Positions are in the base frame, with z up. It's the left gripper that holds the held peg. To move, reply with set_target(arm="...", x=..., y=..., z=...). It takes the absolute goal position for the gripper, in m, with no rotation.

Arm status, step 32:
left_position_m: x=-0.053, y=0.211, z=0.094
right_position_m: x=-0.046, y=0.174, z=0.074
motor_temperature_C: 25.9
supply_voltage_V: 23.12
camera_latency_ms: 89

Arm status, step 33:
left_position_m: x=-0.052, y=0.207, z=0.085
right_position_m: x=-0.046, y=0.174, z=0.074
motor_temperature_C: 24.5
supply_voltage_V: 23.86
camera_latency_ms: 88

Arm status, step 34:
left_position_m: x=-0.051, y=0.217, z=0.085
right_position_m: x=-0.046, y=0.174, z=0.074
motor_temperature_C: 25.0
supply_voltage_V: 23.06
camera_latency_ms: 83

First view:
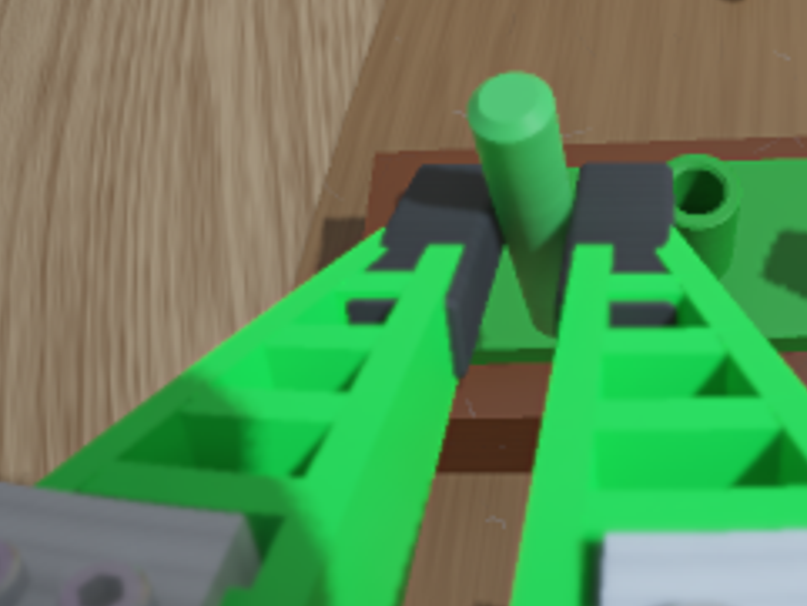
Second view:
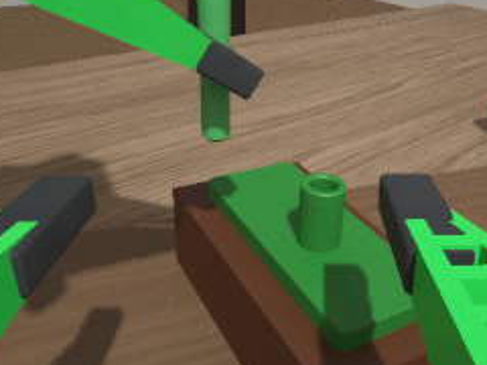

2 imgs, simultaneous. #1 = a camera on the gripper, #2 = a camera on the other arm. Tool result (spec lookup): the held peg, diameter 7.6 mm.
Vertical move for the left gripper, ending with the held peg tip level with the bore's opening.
set_target(arm="left", x=-0.051, y=0.217, z=0.075)
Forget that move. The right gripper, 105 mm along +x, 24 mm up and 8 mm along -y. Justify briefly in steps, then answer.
Now at x=-0.046, y=0.174, z=0.074
Move by x=0.105, y=-0.008, z=0.024
x: -0.046 + 0.105 = 0.059
y: 0.174 - 0.008 = 0.166
z: 0.074 + 0.024 = 0.098
So: set_target(arm="right", x=0.059, y=0.166, z=0.098)
